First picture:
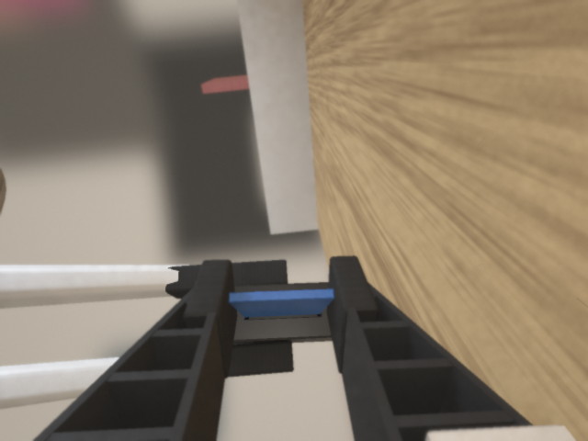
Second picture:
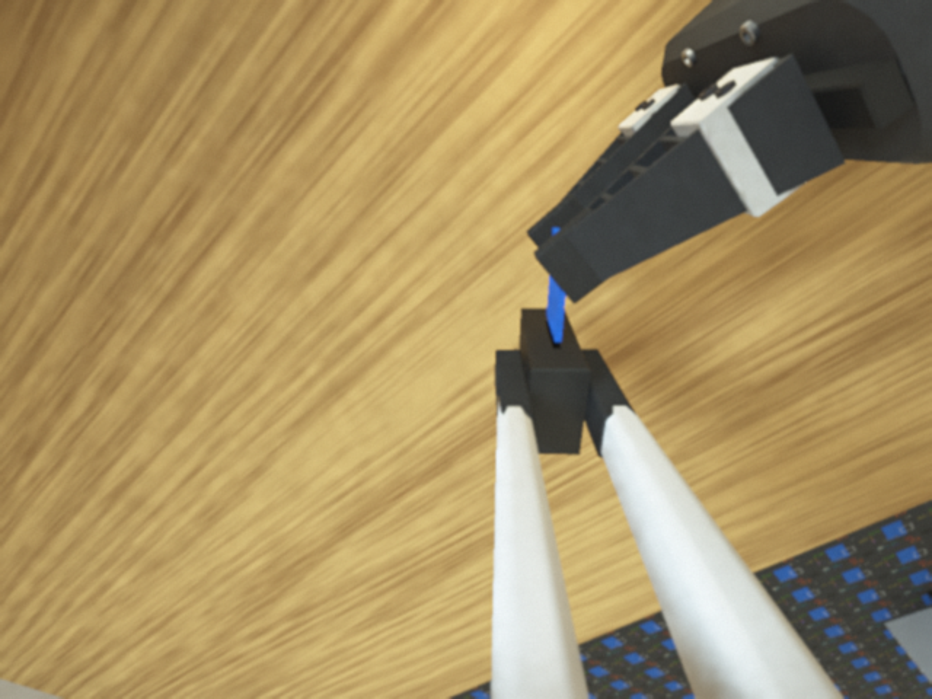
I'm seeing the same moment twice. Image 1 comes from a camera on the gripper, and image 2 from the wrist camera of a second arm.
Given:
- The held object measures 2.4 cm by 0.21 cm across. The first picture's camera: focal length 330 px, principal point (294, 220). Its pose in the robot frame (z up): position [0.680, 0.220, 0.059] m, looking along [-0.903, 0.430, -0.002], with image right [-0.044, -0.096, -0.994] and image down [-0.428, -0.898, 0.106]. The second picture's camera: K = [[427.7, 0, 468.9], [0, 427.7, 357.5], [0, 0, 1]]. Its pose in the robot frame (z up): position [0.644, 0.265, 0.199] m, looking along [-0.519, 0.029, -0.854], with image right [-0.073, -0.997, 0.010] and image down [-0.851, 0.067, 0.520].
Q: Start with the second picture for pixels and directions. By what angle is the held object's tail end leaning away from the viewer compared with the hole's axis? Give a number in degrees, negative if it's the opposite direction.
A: 0.0

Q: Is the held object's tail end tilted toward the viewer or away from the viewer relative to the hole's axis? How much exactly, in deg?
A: 0.0°

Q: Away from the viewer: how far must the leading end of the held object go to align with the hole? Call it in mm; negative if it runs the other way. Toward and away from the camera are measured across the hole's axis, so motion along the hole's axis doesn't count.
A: 0.3

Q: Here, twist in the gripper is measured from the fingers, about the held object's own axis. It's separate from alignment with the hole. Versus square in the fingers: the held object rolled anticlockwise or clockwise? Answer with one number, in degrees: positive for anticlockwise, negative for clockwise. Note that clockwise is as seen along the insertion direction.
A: 0.3
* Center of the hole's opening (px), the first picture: (283, 313)
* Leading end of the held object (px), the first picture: (282, 312)
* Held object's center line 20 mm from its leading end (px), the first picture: (282, 303)
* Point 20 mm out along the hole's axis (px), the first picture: (283, 304)
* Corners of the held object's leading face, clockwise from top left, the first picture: (244, 310), (319, 307), (320, 314), (244, 317)
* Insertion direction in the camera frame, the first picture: [-0.03, 0.38, 0.92]
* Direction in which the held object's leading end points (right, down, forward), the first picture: [-0.03, 0.38, 0.92]
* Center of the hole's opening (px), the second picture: (552, 333)
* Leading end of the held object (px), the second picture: (553, 327)
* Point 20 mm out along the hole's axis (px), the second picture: (557, 278)
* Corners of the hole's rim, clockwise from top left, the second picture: (545, 319), (552, 319), (561, 348), (553, 348)
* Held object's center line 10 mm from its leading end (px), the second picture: (555, 300)
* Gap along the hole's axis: 2.3 mm
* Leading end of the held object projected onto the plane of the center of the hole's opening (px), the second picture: (552, 333)
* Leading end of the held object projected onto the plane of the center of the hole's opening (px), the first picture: (282, 313)

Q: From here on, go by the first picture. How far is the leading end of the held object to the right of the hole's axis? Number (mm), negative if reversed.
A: -0.3
